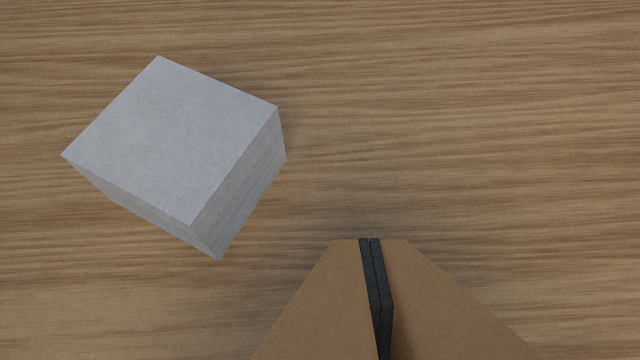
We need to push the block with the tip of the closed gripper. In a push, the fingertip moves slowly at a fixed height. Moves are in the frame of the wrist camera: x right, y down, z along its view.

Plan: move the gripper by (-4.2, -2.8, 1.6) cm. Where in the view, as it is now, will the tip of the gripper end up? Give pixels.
(213, 157)

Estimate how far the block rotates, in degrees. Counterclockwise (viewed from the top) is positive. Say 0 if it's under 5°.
0
